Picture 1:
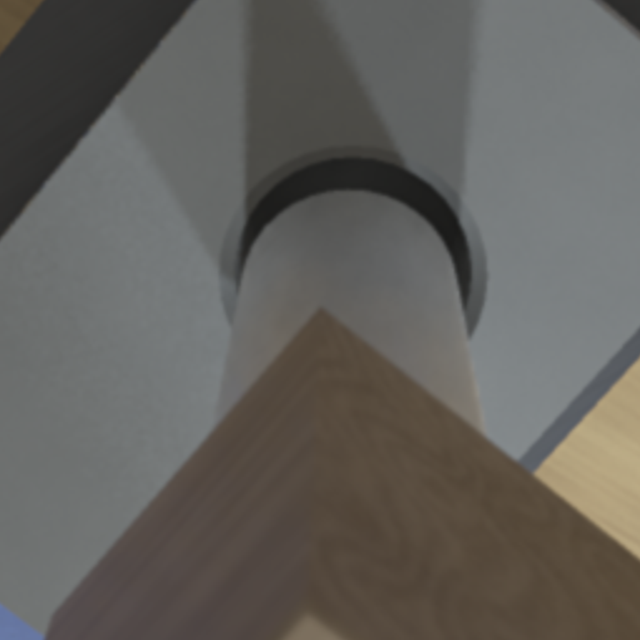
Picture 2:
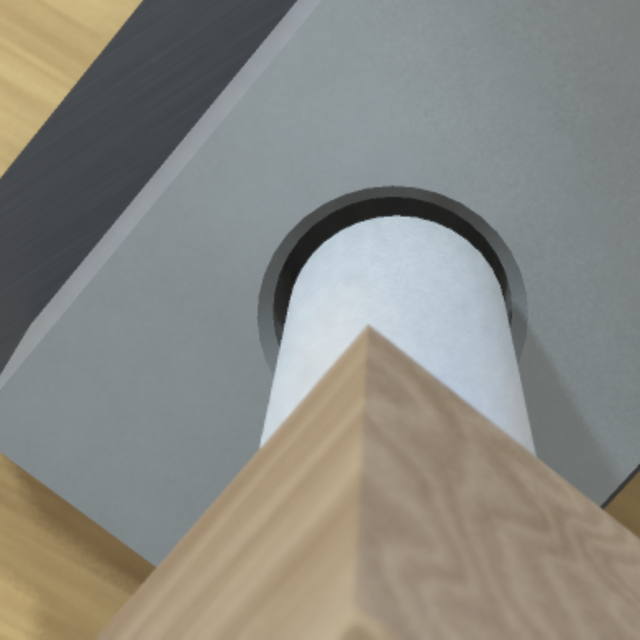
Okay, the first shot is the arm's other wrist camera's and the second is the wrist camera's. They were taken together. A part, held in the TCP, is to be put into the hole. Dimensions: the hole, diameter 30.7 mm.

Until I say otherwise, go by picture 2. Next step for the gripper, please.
It's lined up and straight, so guide it straight in.
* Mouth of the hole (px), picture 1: (353, 276)
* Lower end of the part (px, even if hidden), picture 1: (348, 289)
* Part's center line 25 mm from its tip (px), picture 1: (348, 359)
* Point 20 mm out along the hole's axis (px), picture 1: (351, 327)
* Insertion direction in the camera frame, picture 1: [0.01, -0.21, 0.98]
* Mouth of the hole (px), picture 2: (392, 317)
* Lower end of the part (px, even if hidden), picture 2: (397, 316)
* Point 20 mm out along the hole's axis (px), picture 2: (394, 372)
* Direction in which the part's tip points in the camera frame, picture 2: [0.00, -0.22, 0.98]
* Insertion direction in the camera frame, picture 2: [-0.01, -0.23, 0.97]
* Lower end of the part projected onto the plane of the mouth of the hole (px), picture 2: (396, 310)
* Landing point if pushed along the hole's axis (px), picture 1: (349, 283)
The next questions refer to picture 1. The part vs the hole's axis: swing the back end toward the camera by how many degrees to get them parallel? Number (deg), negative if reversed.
+0.8
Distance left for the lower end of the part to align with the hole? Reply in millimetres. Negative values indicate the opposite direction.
-0.5
